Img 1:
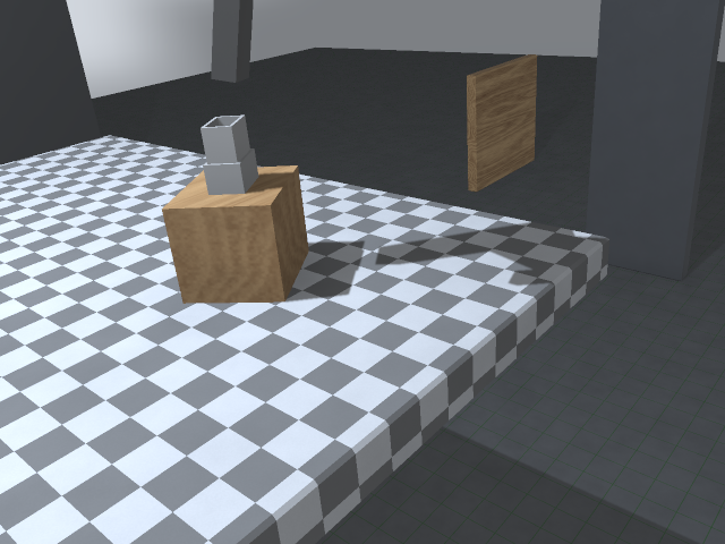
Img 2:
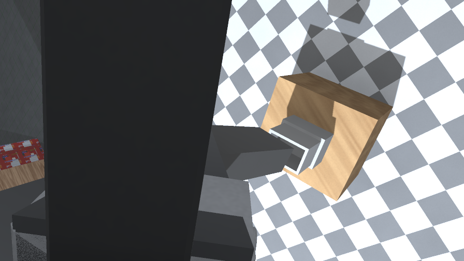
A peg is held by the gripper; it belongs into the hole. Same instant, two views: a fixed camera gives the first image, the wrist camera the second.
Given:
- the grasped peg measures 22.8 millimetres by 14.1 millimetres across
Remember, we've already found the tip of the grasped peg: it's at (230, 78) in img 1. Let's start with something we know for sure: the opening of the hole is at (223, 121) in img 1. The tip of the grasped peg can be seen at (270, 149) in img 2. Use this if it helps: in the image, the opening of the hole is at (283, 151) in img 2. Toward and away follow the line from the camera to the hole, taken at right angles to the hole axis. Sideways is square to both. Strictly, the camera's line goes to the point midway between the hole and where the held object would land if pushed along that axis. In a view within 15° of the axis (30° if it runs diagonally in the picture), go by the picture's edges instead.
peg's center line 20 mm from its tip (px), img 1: (232, 41)
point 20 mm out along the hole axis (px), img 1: (217, 86)
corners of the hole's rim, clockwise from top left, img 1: (204, 127), (217, 117), (241, 115), (229, 125)
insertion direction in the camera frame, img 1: [0.08, 0.90, 0.43]
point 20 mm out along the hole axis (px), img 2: (268, 160)
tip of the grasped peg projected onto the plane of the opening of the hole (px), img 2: (288, 139)
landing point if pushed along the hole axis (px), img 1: (237, 120)
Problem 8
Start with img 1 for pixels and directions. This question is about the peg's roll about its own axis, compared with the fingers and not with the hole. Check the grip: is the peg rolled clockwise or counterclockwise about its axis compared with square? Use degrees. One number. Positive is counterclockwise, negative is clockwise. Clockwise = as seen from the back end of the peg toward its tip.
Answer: -9
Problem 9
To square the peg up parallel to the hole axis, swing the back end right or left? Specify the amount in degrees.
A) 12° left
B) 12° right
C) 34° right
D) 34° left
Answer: A
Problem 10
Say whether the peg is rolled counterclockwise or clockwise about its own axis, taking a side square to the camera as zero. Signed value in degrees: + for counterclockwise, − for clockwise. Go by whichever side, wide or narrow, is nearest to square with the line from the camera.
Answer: -19
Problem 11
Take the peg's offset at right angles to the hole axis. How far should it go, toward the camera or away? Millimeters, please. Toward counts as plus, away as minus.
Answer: -2.9 mm
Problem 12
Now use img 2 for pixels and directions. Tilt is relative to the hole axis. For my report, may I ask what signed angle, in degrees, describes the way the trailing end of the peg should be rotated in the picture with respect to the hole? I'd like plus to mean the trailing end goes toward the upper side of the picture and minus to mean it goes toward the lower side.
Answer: -10°
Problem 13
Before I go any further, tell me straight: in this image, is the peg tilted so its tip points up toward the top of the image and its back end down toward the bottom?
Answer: No
